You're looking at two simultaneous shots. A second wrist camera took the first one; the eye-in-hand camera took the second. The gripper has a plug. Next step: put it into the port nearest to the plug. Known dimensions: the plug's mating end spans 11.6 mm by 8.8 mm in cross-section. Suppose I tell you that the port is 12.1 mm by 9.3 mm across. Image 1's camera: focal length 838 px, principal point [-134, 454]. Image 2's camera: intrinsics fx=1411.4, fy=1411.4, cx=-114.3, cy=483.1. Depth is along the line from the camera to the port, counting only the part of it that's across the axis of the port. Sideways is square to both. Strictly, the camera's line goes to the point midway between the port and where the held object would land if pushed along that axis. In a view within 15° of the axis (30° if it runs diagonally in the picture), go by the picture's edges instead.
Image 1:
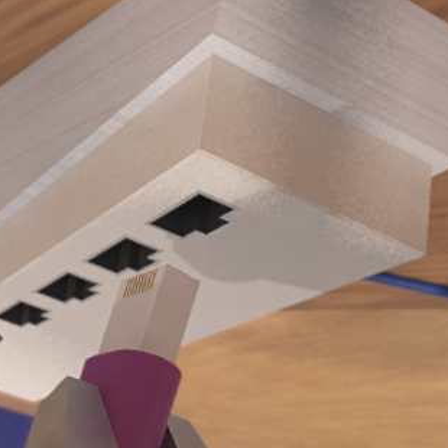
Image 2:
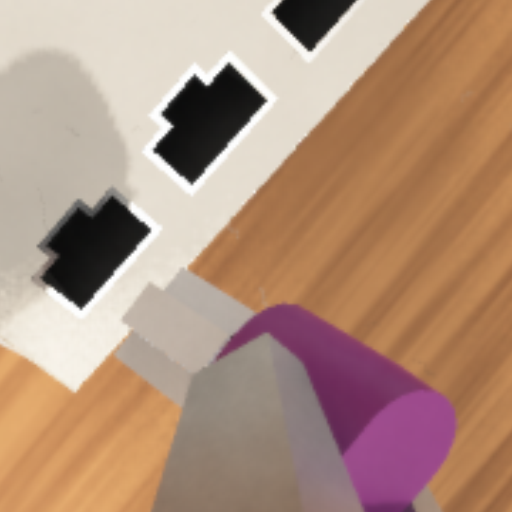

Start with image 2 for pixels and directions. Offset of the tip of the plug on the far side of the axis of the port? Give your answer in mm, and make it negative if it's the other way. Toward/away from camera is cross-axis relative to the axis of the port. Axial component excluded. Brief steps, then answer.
Image 2: leading end at [164, 324], port at [96, 254]
Image 1: leading end at [160, 279], port at [190, 216]
Let g be the gap along the axis, d the offset away from image 2's camera, and s the offset to the right in image 2
s ≈ 0.3 mm
In image 2 it looks 10.5 mm out along the axis: 0.52 g + 0.85 d = 10.5
In image 1 it looks 9.9 mm out along the axis: 0.86 g - 0.36 d + 0.37 s = 9.9
Solving: g = 13.2 mm, d = 4.3 mm
Answer: +4.3
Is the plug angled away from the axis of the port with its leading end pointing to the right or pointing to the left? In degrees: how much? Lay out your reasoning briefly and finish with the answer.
Leading end at [164, 324]
30 mm back along its center line: [344, 450]
If it were straight, that would be at [297, 468]
The difference has a component of 47.0 px to the right
At about 11.48 px/mm, that's 47.0 / 11.48 = 4.1 mm
Its back end leans asin(4.1 / 30) = 8° that way, so its leading end points to the left
Answer: Left, 8 degrees
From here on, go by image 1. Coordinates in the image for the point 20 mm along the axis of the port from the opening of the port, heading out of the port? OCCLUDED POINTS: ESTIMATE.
[175, 327]
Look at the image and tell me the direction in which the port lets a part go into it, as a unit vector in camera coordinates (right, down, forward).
[0.21, -0.95, 0.22]
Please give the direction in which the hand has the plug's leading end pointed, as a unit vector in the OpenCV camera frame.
[0.34, -0.93, 0.12]
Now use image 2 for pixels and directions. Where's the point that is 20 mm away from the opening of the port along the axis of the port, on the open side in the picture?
[166, 330]
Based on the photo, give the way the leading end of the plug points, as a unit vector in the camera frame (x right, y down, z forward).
[-0.38, -0.47, 0.80]
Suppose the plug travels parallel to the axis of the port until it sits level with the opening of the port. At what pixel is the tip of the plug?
[119, 275]
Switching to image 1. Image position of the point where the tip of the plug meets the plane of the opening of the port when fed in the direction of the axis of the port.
[170, 206]
